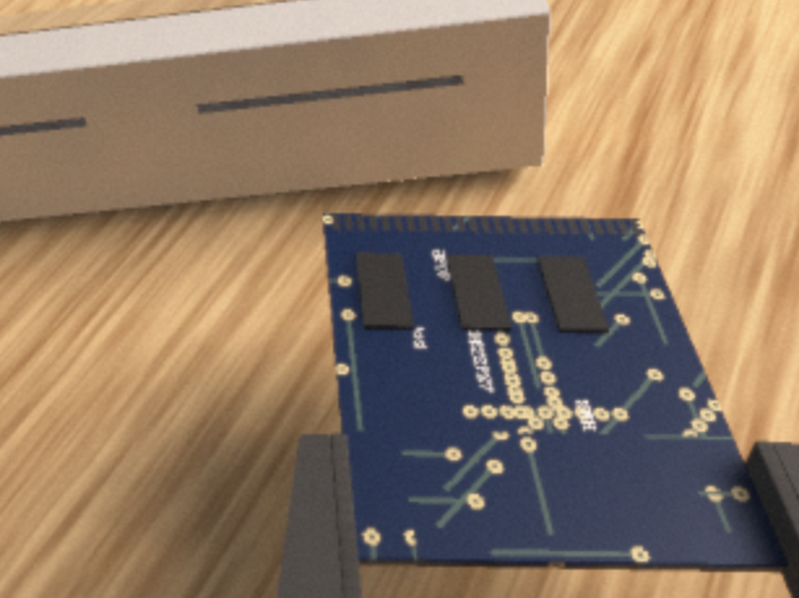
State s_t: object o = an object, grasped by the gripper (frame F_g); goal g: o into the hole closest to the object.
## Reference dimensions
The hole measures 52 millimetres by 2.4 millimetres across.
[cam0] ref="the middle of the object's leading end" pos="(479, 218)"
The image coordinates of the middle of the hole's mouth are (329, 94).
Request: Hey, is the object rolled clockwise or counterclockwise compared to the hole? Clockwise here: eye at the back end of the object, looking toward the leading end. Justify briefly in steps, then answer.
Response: Across its leading end, its midline runs from (326, 216) to (633, 221)
Matched to the hole, that would run from (326, 233) to (638, 203)
So it's rolled about 9° clockwise
Final answer: Clockwise
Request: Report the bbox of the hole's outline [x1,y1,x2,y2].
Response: [196, 74, 464, 114]
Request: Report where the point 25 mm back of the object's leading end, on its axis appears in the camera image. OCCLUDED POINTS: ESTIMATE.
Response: (510, 338)
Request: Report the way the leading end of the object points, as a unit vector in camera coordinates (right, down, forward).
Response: [0.01, -0.61, 0.79]
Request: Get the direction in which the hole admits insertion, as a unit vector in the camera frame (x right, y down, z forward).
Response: [0.01, -0.61, 0.79]
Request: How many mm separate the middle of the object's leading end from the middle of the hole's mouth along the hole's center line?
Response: 39.5 mm
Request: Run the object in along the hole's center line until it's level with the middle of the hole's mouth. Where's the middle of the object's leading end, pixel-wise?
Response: (443, 76)
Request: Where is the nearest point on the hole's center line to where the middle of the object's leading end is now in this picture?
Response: (345, 237)
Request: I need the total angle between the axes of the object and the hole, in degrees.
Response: 0 degrees
